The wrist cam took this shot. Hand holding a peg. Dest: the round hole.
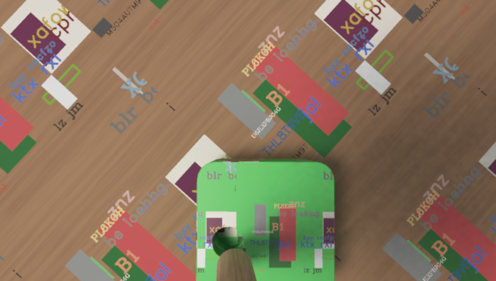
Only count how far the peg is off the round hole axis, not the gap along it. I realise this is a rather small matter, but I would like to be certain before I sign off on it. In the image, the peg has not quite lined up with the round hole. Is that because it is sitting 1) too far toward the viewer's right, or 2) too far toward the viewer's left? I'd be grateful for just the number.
1

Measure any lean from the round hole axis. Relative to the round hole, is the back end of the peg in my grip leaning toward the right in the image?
Yes

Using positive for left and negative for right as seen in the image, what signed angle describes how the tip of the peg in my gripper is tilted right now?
4°

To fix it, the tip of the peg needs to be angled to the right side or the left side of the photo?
It needs to be angled to the right side.

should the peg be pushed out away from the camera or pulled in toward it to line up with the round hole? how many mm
pulled in toward the camera, 4.6 mm
